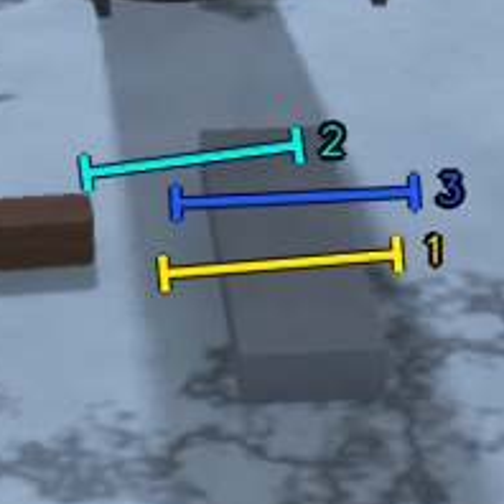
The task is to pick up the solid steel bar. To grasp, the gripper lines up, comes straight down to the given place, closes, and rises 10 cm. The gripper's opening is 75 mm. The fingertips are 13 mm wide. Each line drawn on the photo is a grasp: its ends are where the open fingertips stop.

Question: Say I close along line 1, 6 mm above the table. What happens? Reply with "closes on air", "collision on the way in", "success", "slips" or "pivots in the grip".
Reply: success
